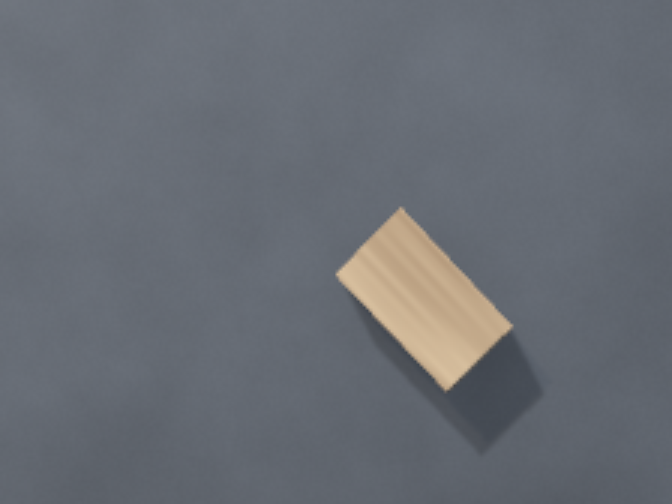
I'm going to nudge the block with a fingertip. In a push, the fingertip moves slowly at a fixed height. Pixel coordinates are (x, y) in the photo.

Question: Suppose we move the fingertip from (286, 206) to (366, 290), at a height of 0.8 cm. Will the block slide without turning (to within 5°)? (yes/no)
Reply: no
